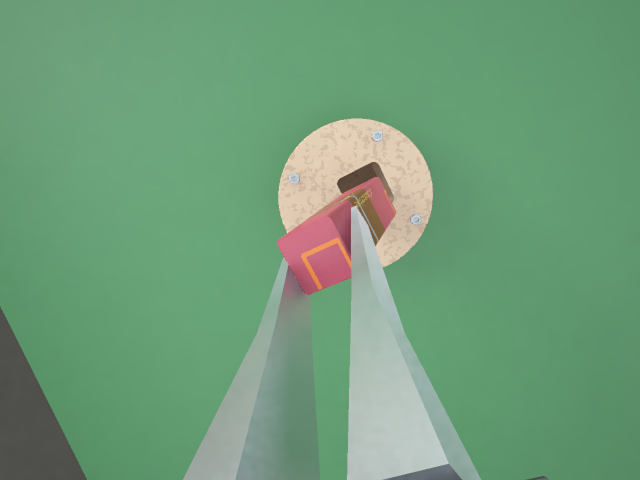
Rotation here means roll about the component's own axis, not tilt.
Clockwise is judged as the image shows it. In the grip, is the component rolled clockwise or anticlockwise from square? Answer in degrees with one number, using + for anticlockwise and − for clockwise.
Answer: 1
